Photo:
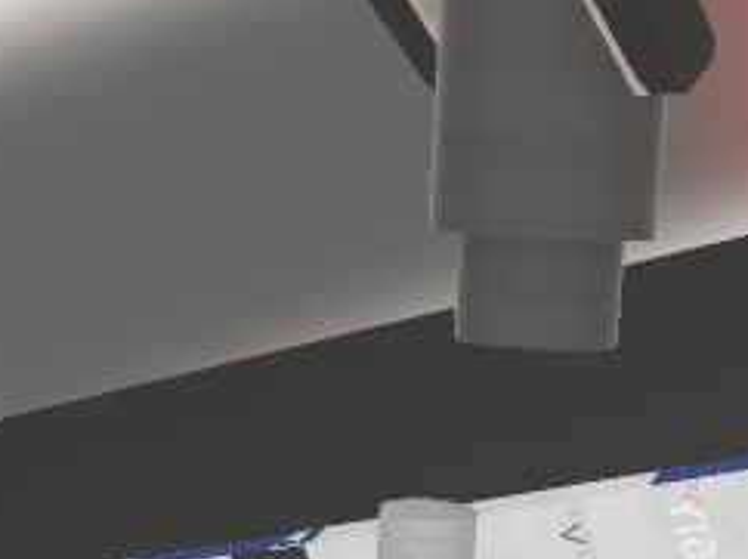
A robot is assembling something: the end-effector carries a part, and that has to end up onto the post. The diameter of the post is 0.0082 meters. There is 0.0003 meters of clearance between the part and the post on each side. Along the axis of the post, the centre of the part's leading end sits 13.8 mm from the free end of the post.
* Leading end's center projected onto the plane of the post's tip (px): [522, 498]
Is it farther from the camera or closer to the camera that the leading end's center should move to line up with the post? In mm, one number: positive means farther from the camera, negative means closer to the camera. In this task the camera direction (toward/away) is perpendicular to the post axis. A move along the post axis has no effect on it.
-6.9
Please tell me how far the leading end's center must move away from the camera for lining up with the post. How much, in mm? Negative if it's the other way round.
-6.9
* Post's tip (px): [428, 509]
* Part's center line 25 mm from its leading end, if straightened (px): [558, 36]
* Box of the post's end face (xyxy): [379, 498, 477, 520]
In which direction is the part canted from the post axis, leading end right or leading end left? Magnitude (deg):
Right, 0.5°
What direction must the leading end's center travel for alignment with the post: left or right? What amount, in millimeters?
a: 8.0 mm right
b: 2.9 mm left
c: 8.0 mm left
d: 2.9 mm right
c
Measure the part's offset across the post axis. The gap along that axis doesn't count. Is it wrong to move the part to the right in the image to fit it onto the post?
Yes
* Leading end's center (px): [534, 341]
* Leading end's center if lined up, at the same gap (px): [438, 344]
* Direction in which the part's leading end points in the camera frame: [-0.04, 0.97, 0.25]
